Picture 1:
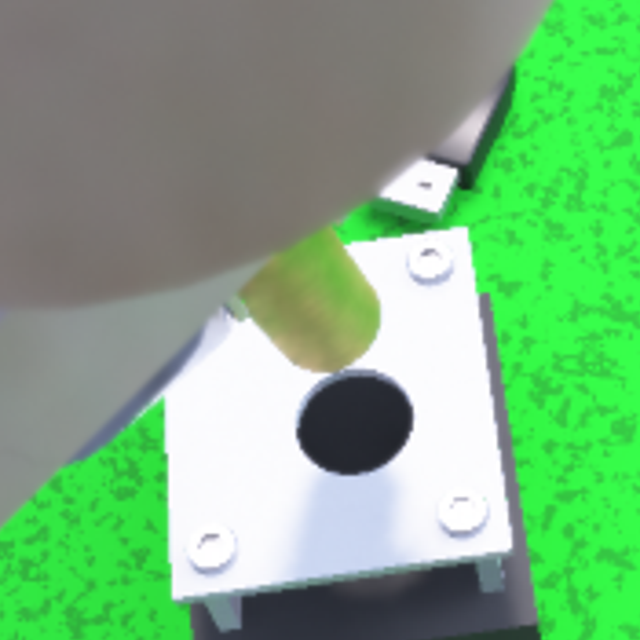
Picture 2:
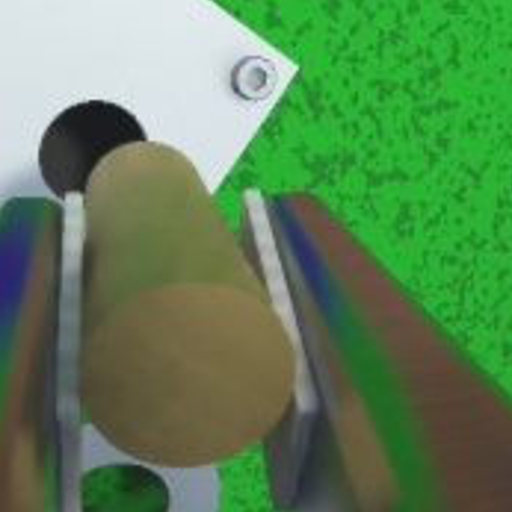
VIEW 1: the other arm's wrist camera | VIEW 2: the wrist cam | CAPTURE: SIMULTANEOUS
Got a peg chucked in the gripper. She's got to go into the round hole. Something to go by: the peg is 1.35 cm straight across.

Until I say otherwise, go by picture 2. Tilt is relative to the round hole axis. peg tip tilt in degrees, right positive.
12
